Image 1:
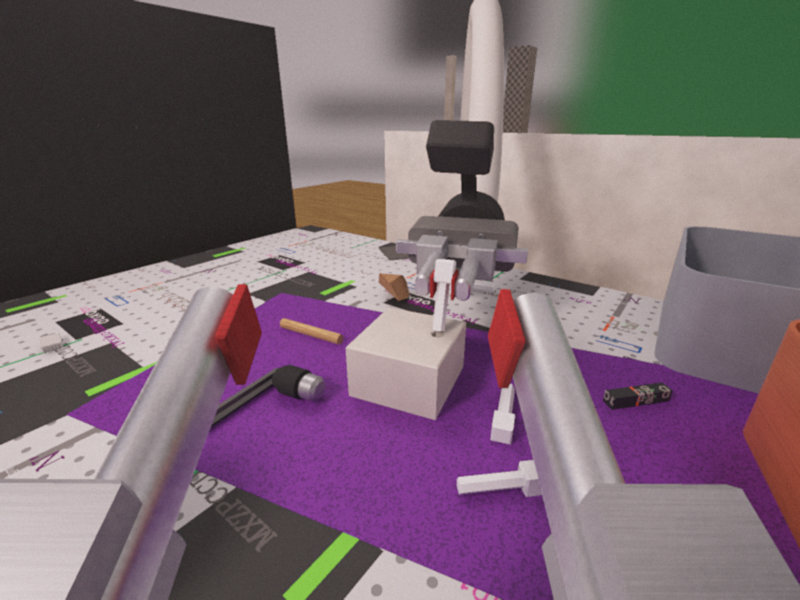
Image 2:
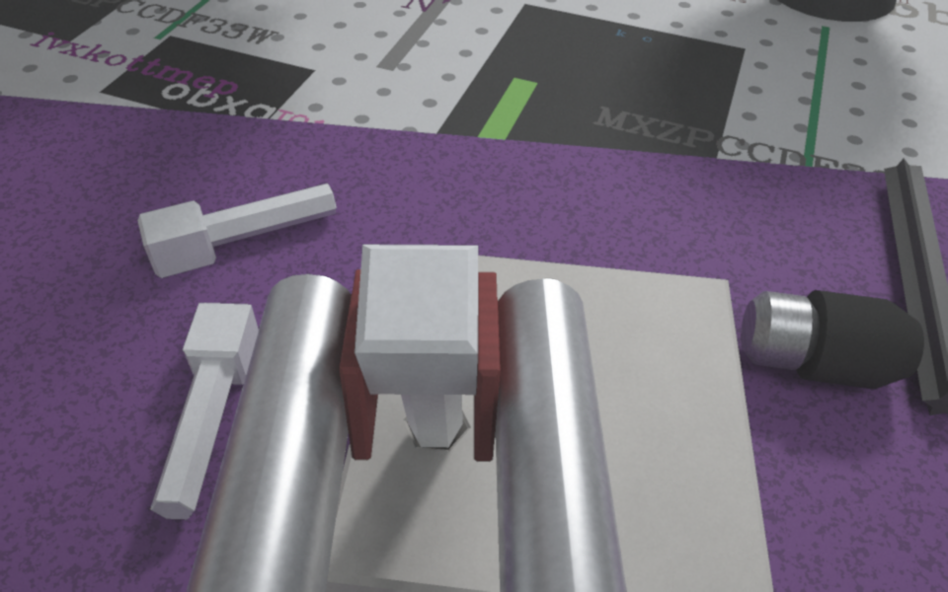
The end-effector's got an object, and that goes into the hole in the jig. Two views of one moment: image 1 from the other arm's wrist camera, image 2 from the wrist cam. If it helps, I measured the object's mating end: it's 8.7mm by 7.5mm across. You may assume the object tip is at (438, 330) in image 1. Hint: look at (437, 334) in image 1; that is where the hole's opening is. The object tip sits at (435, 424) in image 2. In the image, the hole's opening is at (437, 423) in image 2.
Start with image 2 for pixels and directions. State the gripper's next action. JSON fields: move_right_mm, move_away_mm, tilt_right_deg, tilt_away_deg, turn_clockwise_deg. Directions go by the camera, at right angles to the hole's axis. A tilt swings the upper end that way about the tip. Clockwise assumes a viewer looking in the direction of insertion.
{"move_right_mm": 0.3, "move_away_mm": 1.7, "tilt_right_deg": 2, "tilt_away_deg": 17, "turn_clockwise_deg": 7}
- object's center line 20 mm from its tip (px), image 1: (441, 302)
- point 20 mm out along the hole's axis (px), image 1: (438, 308)
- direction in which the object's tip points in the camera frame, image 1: [-0.10, 0.99, 0.14]
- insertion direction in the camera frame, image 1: [0.00, 0.91, 0.41]
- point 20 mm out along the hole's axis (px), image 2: (435, 348)
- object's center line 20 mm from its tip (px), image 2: (430, 385)
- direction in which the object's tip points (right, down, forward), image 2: [-0.01, 0.42, 0.91]
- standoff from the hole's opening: 2 mm
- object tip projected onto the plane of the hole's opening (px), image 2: (435, 432)
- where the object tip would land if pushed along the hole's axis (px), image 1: (438, 333)
